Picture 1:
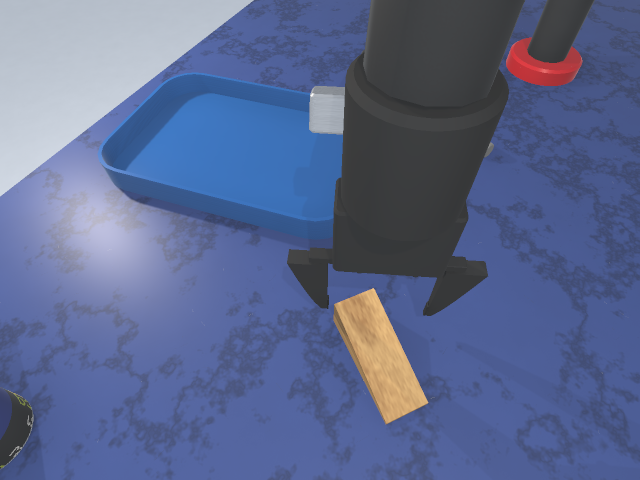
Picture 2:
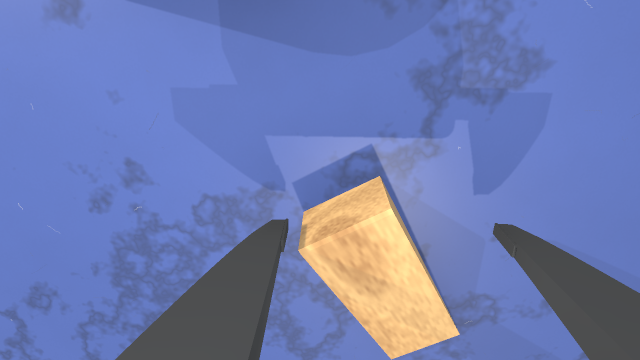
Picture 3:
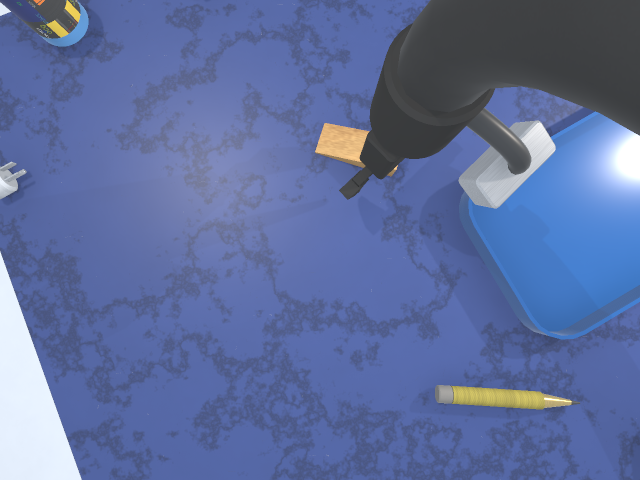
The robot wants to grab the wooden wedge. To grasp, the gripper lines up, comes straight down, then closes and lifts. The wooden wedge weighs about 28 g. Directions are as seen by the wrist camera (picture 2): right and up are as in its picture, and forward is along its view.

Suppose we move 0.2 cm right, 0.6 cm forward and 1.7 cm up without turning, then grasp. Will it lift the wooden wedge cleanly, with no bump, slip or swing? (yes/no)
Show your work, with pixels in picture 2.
Open fingertips: (294, 177) and (490, 180)
Their height above the table: 0.4 cm
Way in: clear.
The fingers overlap it by 2.4 cm from their tips.
They only catch its edge, so the first finger pushes it aside.
Answer: no

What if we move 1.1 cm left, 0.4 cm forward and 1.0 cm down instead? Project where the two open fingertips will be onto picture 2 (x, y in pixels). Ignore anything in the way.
(259, 250) and (458, 254)

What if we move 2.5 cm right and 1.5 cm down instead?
(357, 265) and (563, 269)
